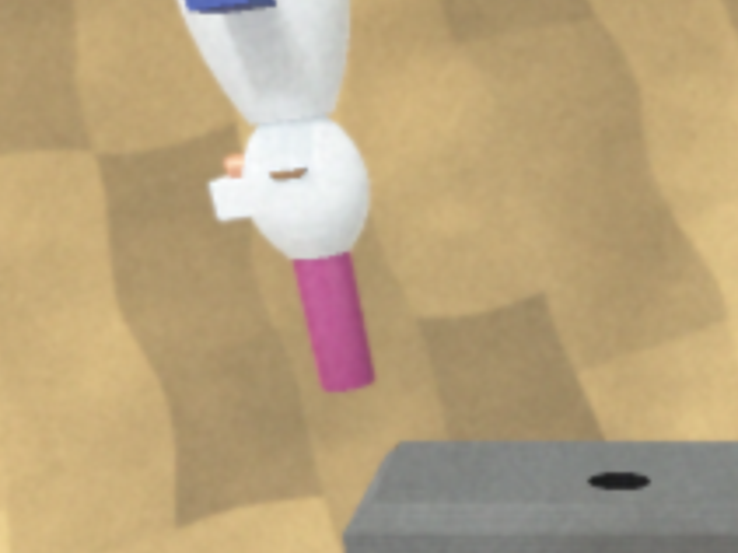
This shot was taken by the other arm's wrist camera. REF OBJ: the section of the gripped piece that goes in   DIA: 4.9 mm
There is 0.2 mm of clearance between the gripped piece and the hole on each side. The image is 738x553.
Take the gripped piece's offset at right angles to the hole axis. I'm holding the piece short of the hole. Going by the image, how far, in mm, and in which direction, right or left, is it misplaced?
22.7 mm, left

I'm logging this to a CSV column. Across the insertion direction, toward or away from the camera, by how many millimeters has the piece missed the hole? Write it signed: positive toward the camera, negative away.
-9.5

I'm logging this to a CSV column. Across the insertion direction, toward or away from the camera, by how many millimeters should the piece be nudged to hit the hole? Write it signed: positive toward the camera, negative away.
9.5

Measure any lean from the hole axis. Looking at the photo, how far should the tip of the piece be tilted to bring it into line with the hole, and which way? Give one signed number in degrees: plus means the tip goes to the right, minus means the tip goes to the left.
-6.9°

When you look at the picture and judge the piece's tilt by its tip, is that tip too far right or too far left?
The tip is too far right.

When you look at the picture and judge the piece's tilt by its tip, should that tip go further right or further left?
The tip should go further left.
